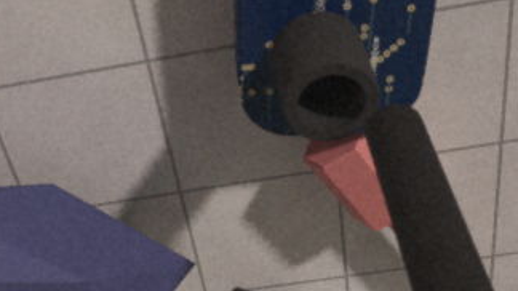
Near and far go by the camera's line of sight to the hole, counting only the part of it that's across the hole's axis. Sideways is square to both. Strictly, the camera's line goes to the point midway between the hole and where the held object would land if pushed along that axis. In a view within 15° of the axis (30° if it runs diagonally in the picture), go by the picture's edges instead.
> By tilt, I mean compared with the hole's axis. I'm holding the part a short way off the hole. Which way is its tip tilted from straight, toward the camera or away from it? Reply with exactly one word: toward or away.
away
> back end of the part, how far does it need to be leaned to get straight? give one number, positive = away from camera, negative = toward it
+3°
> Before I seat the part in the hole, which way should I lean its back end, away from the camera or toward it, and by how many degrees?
Away from the camera, by 3 degrees.
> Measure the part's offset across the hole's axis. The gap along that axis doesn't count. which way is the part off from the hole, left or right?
right
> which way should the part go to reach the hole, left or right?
left
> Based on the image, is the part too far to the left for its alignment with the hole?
No
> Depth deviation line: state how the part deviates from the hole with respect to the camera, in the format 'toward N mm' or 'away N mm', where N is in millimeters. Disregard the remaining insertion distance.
away 4.0 mm
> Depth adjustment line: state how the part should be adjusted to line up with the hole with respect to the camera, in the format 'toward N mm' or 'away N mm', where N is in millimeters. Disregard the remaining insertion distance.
toward 4.0 mm
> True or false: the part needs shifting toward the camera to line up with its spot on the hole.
True
